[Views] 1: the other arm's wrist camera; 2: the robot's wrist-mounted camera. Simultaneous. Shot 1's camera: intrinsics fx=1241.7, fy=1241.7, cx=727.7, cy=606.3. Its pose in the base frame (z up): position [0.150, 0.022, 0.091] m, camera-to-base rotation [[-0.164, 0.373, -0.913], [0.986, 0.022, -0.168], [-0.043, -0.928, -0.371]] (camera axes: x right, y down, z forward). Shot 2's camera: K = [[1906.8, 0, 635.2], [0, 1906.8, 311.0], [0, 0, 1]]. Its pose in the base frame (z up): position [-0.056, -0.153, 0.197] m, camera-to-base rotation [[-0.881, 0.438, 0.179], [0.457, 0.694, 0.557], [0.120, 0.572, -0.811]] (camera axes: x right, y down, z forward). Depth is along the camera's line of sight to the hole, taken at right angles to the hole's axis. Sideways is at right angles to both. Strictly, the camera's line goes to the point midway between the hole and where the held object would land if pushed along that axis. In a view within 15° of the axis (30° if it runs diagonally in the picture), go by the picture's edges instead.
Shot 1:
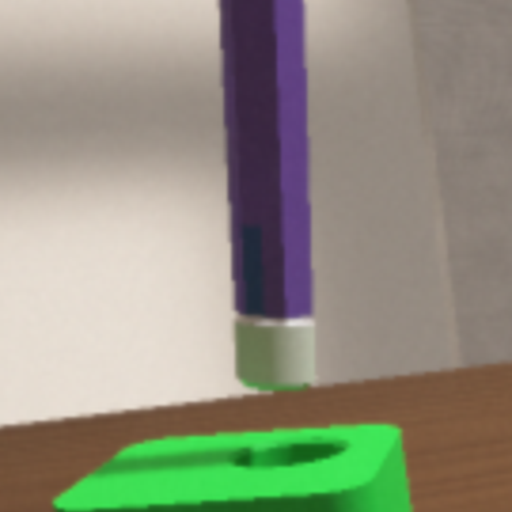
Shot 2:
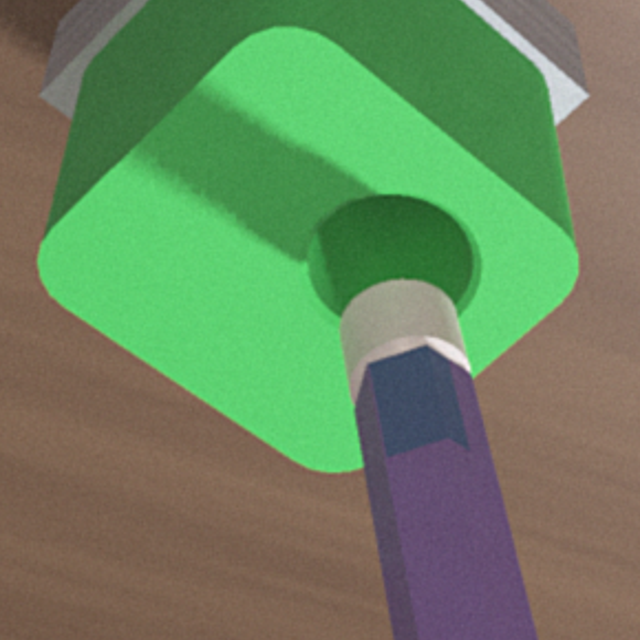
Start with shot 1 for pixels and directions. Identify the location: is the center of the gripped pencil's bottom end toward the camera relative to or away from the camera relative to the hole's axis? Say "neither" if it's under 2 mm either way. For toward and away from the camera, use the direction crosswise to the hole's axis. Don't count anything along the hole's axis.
neither
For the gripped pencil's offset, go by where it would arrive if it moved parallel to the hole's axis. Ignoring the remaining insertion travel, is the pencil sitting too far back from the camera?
Yes.
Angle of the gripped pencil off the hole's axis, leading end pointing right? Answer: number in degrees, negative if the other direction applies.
-8
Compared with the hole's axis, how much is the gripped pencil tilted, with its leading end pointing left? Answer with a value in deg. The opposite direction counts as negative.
+8
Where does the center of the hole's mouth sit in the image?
(288, 451)
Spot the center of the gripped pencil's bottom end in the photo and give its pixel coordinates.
(276, 385)
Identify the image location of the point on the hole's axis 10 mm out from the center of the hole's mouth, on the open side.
(275, 380)
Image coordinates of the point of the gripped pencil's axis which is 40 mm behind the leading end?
(264, 71)
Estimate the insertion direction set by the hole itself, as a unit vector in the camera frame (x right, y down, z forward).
[0.04, 0.93, 0.37]
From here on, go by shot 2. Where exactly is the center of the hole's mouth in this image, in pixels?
(390, 269)
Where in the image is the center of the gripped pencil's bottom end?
(396, 319)
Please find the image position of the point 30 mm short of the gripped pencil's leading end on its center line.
(449, 564)
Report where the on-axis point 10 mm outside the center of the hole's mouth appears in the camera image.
(392, 332)
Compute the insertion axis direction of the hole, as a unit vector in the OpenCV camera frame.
[-0.12, -0.57, 0.81]
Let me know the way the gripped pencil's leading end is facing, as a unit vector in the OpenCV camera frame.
[-0.23, -0.62, 0.75]
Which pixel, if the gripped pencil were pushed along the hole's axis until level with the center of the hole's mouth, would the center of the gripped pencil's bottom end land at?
(395, 262)
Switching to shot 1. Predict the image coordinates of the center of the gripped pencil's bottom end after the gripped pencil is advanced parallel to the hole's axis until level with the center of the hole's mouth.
(288, 450)
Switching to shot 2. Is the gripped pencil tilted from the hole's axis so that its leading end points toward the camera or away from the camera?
toward
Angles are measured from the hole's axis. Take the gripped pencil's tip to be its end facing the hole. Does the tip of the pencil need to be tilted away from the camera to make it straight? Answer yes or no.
yes
